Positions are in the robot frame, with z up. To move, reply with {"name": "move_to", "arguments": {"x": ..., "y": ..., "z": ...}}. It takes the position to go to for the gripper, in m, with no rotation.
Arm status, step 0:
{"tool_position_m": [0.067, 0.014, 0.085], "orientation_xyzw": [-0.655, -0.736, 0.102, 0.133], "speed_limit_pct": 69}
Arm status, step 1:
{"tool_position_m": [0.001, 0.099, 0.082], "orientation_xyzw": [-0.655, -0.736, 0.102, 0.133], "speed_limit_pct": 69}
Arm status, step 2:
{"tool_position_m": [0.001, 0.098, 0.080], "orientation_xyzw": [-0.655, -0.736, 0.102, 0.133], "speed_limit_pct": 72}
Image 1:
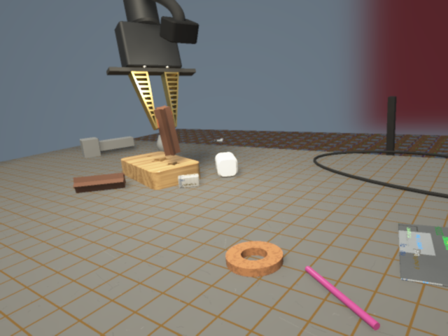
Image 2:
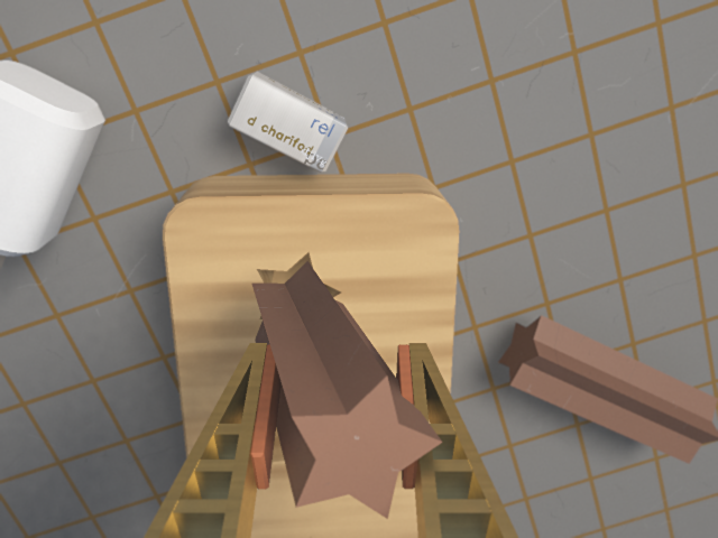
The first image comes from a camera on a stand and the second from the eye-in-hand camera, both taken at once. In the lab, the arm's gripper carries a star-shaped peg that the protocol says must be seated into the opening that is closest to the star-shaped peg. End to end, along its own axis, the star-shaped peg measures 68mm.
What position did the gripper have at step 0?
[0.067, 0.014, 0.085]
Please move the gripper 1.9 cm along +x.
{"name": "move_to", "arguments": {"x": 0.020, "y": 0.098, "z": 0.080}}
